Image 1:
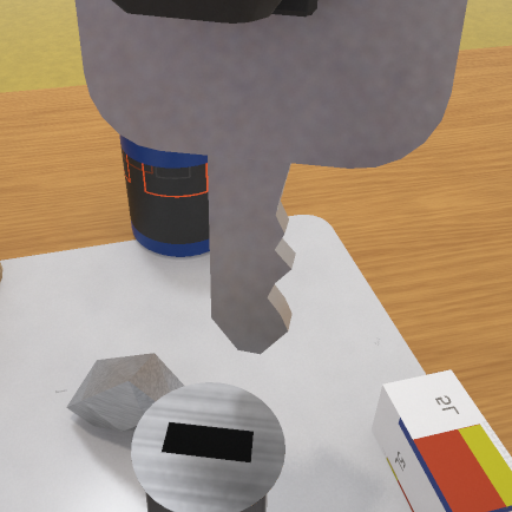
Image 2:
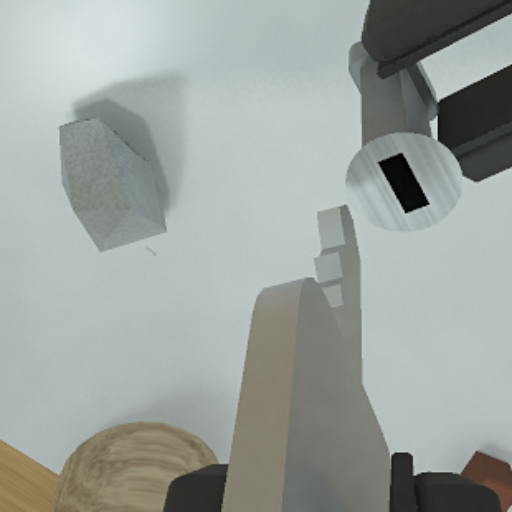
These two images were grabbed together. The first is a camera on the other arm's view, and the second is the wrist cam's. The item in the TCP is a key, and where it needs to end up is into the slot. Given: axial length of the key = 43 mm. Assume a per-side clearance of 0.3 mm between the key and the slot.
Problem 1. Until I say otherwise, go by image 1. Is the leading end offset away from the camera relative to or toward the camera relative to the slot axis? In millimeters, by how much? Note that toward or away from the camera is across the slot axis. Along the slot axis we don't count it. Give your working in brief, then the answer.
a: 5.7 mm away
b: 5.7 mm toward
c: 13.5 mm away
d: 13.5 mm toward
Image 1: leading end at (251, 343), slot at (208, 441)
Image 2: leading end at (339, 215), slot at (403, 183)
Let g be the gap along the axis, d the offset away from image 1's camera, and s the offset to the right in image 1
s ≈ 3.7 mm
In image 1 it looks 7.6 mm out along the axis: 0.62 g + 0.78 d - 0.05 s = 7.6
In image 2 it looks -6.8 mm across the axis (right is positive): -0.9 d - 0.44 s = -6.8
Solving: g = 5.3 mm, d = 5.7 mm
Final answer: a

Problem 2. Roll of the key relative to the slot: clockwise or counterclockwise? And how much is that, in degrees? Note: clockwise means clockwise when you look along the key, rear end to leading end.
clockwise, 8°
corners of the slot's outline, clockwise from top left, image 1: (169, 422), (253, 431), (250, 463), (161, 452)
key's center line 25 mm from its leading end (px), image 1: (256, 58)
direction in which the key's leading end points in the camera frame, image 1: [0.02, 0.91, 0.42]
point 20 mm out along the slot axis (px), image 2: (420, 337)
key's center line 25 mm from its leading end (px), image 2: (333, 457)
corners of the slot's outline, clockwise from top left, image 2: (377, 161), (402, 151), (430, 204), (405, 213)
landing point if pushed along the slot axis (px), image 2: (339, 182)
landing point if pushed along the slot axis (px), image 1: (251, 387)

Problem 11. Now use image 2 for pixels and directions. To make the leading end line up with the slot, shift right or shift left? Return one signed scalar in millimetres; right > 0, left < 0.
6.9

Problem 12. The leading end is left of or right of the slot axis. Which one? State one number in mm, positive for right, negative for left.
-6.9
